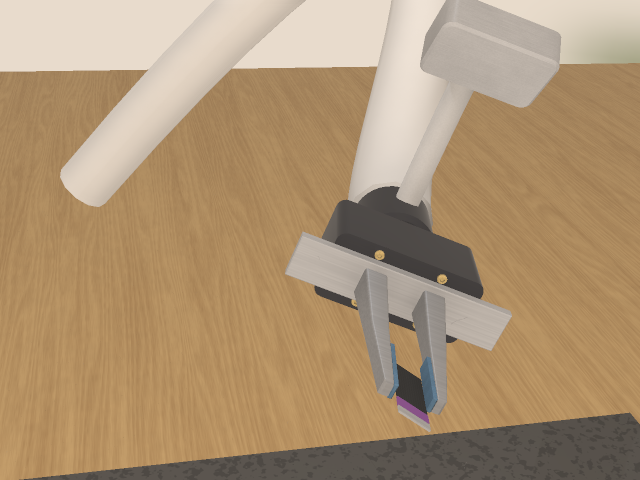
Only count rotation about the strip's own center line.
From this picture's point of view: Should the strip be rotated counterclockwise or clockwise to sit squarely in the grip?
Counterclockwise
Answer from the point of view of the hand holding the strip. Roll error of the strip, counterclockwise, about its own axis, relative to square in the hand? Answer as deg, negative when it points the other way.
14.5
